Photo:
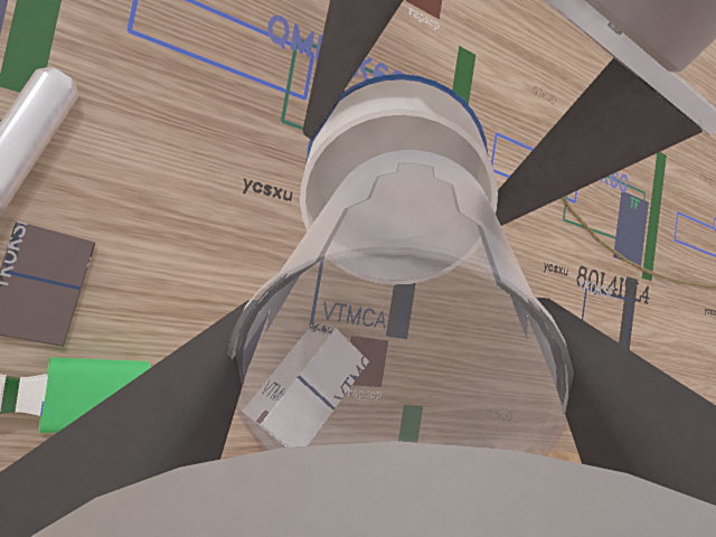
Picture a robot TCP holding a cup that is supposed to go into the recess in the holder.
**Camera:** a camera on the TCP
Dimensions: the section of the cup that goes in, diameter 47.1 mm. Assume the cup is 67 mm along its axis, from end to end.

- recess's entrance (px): [397, 205]
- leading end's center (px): [408, 229]
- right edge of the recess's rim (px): [491, 200]
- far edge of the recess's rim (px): [401, 280]
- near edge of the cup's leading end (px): [406, 150]
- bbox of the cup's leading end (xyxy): [328, 150, 492, 297]
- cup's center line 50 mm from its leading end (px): [399, 337]
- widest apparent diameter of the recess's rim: 186 px
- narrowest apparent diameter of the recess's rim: 164 px
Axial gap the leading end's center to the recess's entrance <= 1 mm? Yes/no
no
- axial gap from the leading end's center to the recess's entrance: 0.0144 m
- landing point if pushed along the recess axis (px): [407, 205]
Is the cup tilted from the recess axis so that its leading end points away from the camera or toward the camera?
away
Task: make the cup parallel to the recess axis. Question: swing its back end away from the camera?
yes
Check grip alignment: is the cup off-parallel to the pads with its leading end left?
no
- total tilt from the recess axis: 6 deg
